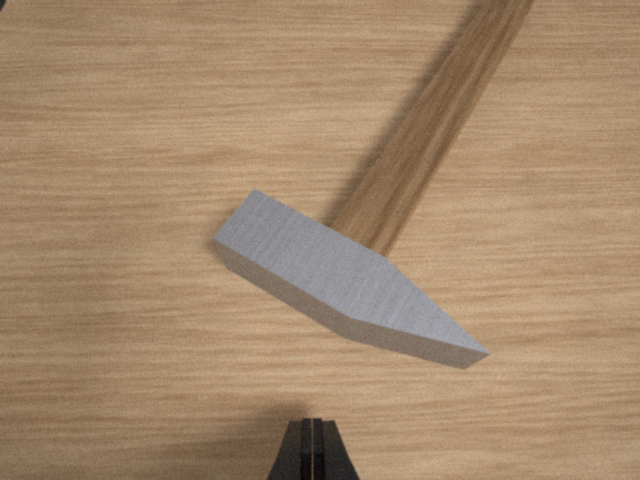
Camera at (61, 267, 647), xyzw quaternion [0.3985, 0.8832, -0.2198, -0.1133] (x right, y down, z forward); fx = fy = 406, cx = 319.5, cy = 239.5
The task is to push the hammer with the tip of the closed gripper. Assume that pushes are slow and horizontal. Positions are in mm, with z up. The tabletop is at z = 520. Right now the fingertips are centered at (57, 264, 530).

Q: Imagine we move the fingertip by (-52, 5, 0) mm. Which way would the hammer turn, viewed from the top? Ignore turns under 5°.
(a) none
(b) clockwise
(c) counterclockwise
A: c

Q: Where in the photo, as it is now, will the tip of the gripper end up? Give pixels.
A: (438, 307)
